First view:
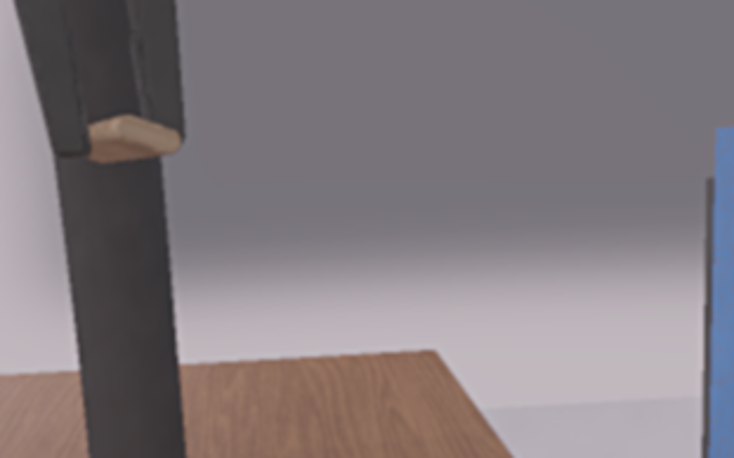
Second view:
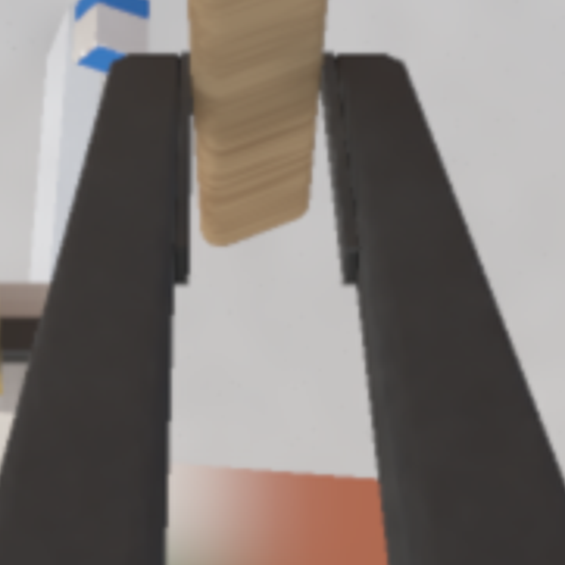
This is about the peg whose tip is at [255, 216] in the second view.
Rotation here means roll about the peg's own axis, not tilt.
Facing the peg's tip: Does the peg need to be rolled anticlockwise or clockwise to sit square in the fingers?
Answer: Anticlockwise
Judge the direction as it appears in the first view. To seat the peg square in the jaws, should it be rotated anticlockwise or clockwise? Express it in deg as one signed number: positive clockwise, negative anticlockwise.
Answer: -21
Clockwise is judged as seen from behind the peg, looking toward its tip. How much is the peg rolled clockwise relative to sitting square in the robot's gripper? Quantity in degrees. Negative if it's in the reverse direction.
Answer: -21
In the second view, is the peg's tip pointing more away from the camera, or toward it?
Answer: Away
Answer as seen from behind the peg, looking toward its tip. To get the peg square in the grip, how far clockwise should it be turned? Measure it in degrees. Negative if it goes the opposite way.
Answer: 21
